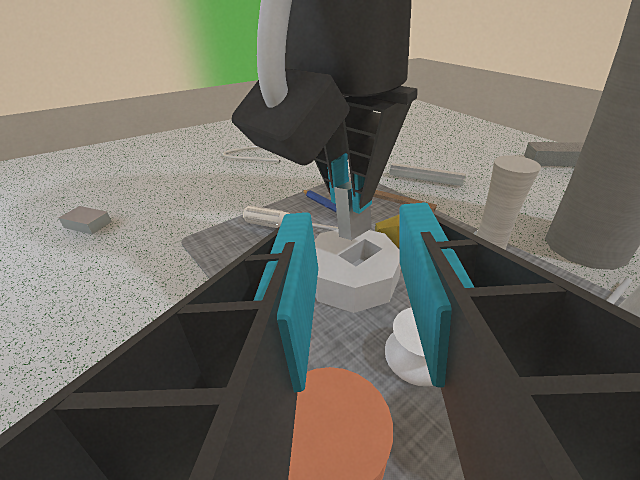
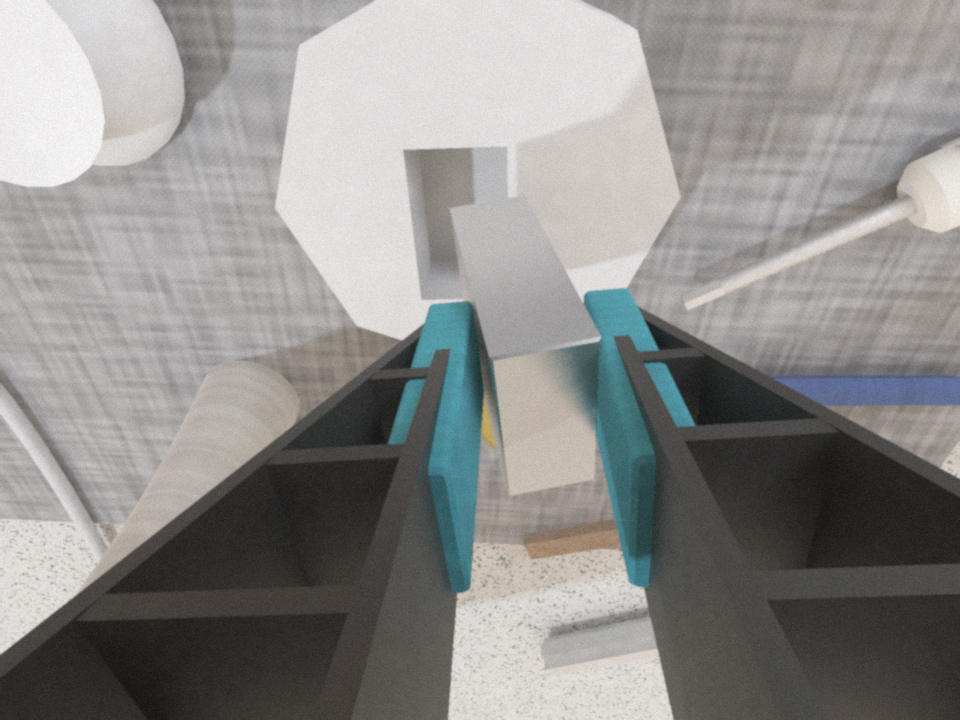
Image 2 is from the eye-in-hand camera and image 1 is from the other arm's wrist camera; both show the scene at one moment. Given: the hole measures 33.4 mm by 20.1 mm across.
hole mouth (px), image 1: [360, 252]
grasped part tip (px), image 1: [355, 232]
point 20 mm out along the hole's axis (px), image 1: [361, 232]
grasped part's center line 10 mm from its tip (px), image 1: [354, 221]
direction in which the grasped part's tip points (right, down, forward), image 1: [0.11, 0.89, 0.45]
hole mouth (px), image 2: [460, 229]
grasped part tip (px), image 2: [494, 267]
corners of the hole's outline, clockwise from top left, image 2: [402, 149], [507, 146], [509, 298], [421, 300]
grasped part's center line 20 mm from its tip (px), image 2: [515, 329]
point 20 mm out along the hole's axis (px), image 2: [452, 274]
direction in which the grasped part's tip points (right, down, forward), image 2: [-0.15, -0.63, 0.76]
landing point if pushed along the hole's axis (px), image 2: [495, 233]
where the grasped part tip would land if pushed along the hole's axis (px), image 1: [354, 247]
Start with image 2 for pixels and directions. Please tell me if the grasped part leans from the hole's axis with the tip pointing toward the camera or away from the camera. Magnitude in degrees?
toward, 2°
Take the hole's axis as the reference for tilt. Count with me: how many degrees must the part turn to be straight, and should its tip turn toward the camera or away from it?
2 degrees, away from the camera.
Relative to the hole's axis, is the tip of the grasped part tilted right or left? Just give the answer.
left
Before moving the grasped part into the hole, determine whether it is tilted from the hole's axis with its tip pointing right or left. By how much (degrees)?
left, 11°
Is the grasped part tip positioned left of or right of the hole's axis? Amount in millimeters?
right, 7.5 mm
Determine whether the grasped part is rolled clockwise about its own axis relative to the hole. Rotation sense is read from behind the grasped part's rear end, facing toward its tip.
no
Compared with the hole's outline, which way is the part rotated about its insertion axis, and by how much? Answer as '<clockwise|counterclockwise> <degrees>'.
counterclockwise 4
